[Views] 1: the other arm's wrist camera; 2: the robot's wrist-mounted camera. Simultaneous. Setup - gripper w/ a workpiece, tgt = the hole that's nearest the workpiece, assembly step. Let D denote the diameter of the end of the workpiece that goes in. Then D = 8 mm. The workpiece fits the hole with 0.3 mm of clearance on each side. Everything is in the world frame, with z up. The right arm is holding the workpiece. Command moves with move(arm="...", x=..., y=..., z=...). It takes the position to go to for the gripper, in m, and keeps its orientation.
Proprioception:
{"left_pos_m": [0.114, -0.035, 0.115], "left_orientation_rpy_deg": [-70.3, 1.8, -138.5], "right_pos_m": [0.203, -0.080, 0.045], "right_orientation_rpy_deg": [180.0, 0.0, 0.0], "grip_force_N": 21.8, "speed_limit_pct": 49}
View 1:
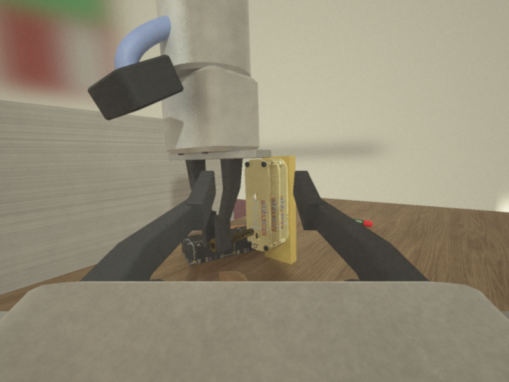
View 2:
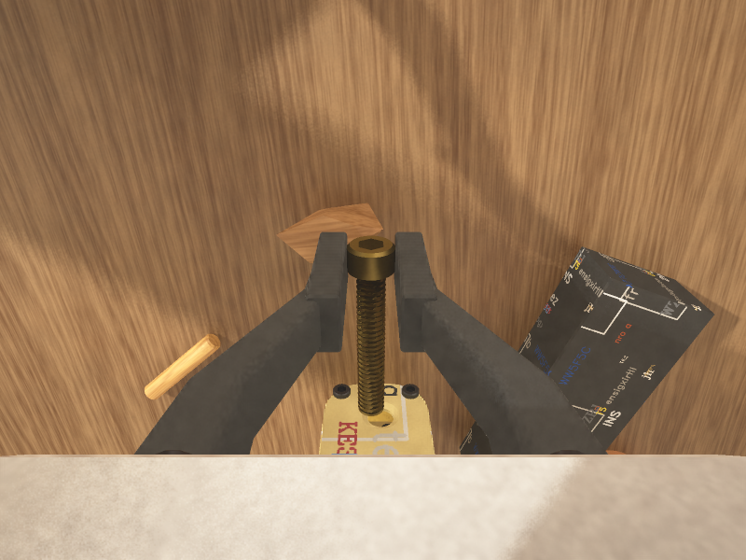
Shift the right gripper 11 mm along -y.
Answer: move(arm="right", x=0.203, y=-0.091, z=0.045)
